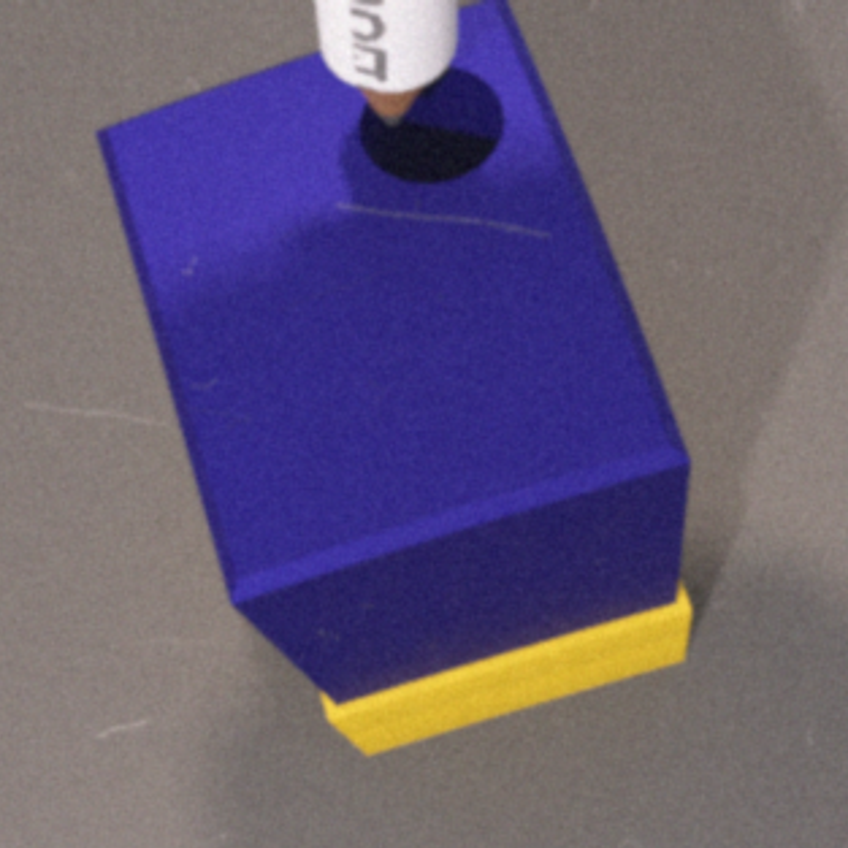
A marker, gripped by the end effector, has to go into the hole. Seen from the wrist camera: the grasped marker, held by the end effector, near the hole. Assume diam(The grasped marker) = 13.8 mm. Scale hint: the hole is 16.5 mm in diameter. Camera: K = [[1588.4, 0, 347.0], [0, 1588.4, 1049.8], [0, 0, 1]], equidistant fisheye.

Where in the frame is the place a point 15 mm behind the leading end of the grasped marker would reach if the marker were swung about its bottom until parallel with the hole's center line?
(370, 49)
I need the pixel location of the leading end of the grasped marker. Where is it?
(392, 119)
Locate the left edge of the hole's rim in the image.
(360, 140)
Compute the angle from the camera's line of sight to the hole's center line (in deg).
32
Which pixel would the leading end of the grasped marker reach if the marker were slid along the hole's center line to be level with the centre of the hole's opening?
(394, 126)
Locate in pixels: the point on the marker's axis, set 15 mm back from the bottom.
(388, 46)
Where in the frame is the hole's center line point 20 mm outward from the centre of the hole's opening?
(405, 27)
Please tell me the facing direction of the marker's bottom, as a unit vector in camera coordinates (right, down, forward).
[0.05, -0.02, 1.00]
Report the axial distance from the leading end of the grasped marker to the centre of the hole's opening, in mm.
2
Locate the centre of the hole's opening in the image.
(431, 123)
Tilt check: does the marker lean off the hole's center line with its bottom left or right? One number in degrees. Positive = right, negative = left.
-7
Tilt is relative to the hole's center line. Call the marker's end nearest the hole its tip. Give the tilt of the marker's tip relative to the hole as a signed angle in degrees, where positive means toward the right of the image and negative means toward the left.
-7°
